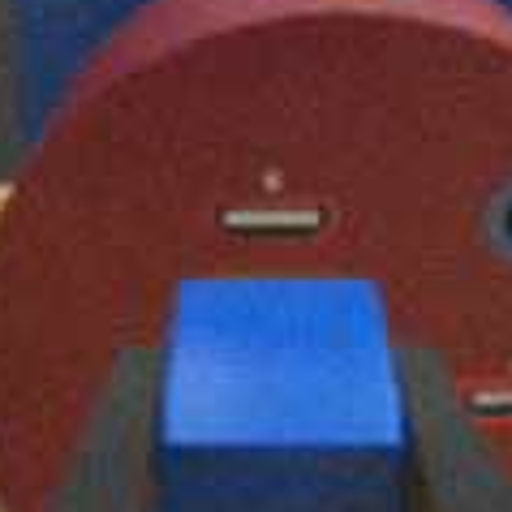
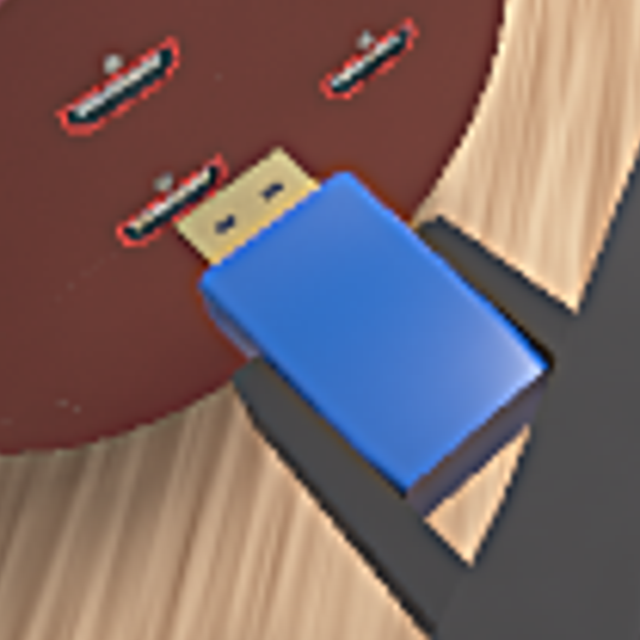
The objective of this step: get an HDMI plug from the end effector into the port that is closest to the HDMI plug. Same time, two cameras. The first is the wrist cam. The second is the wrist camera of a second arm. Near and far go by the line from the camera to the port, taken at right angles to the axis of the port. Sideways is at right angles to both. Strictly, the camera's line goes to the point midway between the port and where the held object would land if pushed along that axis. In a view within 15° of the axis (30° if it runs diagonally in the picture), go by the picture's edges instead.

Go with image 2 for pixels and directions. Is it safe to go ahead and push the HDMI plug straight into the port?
Yes. It's lined up and straight, so push it straight in.
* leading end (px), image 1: [274, 286]
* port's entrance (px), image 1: [271, 220]
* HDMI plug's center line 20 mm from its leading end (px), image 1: [276, 366]
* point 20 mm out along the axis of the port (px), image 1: [274, 281]
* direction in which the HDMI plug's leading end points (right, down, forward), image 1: [0.01, -0.32, 0.95]
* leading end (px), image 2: [231, 196]
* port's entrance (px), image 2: [123, 89]
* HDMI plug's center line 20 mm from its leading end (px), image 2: [340, 304]
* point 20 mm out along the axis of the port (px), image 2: [223, 187]
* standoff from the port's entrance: 21.6 mm
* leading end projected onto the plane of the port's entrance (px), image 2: [123, 90]
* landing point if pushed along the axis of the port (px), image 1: [271, 220]
